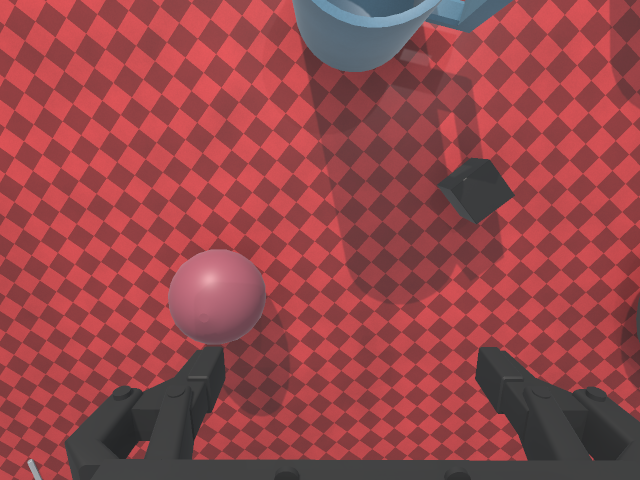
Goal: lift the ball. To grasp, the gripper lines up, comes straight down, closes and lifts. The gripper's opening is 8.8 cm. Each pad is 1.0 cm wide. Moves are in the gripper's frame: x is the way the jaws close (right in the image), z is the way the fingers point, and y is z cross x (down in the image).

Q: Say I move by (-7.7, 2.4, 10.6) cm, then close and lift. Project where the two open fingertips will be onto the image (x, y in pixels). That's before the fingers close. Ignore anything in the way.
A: (153, 299) and (287, 299)

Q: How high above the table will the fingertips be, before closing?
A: 2.5 cm

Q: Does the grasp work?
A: Yes.

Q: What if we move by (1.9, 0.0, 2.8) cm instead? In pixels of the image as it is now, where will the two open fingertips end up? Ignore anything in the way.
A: (287, 323) and (494, 324)

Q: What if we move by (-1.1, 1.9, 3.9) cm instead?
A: (226, 349) and (414, 349)
